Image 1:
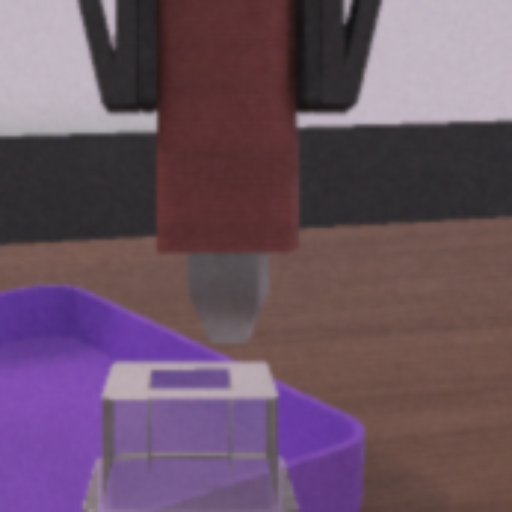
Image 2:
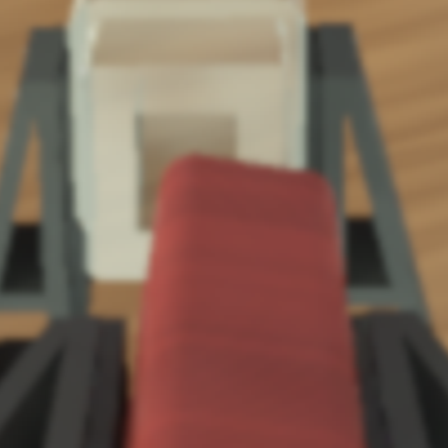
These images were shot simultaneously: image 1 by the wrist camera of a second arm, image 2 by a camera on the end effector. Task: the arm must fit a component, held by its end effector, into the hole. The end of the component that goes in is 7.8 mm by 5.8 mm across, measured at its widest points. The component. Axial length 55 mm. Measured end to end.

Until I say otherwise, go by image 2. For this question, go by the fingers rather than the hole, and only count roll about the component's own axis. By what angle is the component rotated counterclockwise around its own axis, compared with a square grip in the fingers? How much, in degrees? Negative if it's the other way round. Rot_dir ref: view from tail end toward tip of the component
-10
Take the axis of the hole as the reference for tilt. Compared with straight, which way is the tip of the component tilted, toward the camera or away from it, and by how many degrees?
Away from the camera, 2°
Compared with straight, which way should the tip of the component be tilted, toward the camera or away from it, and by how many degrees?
Toward the camera, 2°
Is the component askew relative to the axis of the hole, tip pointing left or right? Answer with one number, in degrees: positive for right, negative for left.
0
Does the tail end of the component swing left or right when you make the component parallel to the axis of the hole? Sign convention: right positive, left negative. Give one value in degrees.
0
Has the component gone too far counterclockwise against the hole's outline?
No
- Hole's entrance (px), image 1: (190, 378)
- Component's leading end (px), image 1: (231, 340)
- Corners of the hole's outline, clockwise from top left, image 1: (150, 369), (229, 369), (232, 389), (147, 389)
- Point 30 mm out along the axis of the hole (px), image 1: (189, 21)
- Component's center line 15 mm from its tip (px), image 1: (229, 161)
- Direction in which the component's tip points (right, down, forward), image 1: [0.01, 1.00, -0.03]
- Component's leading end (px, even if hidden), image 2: (237, 198)
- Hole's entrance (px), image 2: (186, 172)
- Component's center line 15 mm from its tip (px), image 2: (237, 308)
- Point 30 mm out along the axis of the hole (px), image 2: (174, 431)
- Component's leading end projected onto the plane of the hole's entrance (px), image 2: (237, 176)
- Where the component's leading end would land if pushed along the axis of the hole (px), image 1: (231, 379)
